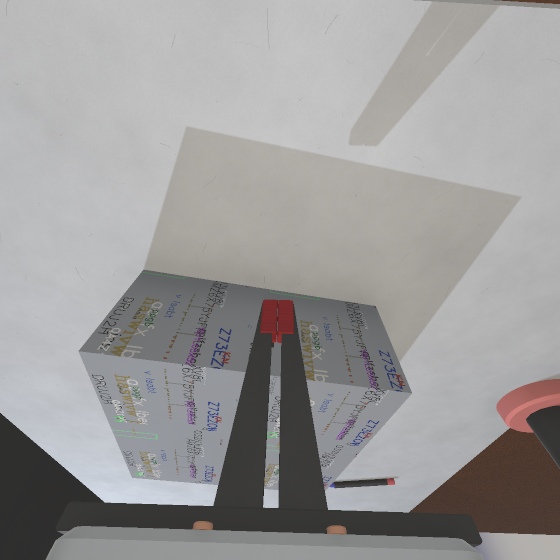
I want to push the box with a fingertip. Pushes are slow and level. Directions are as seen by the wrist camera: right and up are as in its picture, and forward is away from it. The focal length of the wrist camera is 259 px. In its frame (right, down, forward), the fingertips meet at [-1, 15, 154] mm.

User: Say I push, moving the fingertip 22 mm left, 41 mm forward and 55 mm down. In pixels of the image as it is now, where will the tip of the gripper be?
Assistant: [248, 373]

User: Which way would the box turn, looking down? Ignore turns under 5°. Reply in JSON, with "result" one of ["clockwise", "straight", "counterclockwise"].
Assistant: {"result": "straight"}

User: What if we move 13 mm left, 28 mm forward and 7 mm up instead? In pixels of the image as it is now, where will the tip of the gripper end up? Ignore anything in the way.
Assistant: [259, 291]

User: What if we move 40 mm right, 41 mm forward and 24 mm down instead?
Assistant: [332, 331]

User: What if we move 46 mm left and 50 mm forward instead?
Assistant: [219, 298]

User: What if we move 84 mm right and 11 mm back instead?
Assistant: [430, 306]

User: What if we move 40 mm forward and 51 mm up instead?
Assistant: [278, 231]

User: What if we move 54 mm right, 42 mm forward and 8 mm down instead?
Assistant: [349, 309]

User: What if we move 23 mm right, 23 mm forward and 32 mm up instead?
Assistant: [312, 254]
